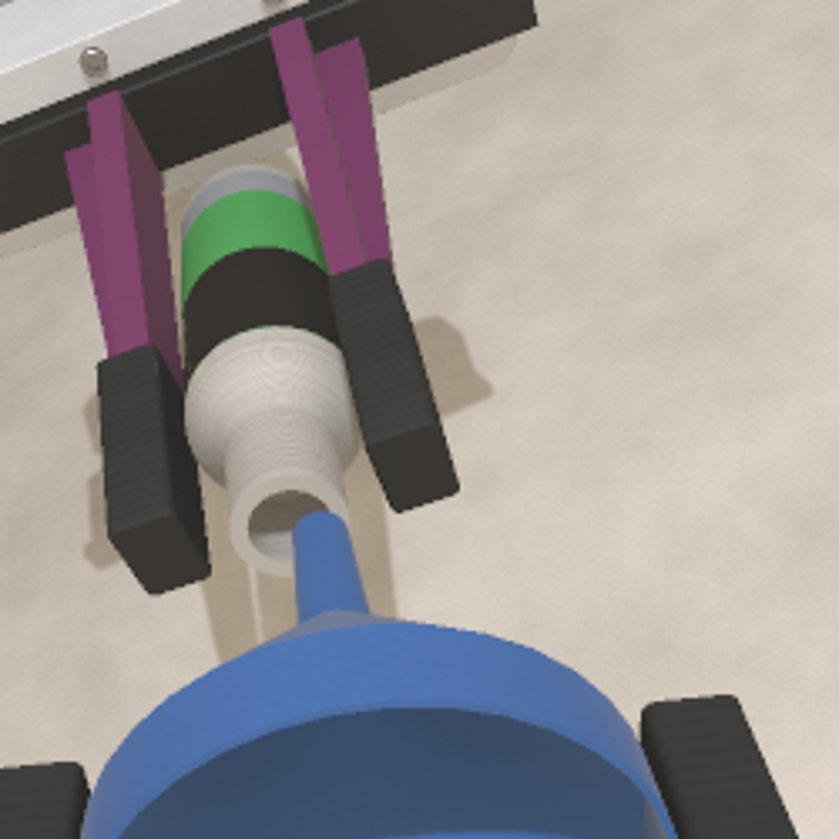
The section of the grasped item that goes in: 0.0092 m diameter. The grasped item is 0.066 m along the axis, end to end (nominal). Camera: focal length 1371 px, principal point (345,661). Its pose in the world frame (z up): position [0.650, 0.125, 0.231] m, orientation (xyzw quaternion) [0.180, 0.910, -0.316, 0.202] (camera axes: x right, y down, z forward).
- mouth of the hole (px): (290,527)
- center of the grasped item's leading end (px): (320,535)
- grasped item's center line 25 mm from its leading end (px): (339,655)
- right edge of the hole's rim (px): (332,521)
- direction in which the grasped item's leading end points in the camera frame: [-0.10, -0.62, 0.77]
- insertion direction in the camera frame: [-0.10, -0.62, 0.77]
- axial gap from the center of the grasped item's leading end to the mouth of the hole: 2.6 mm
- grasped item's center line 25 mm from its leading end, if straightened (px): (339,655)
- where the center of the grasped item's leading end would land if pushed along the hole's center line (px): (318,524)

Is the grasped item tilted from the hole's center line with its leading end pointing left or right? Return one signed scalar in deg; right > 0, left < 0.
0.0

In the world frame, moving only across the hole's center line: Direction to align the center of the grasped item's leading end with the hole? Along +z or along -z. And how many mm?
1.8 mm +z

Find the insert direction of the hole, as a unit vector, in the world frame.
[0.00, -0.98, -0.20]

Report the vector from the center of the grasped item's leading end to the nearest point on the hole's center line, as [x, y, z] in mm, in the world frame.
[3.3, -0.3, 1.8]

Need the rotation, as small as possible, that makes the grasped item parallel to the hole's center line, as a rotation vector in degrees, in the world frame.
[0, 0, 0]
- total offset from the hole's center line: 3.8 mm
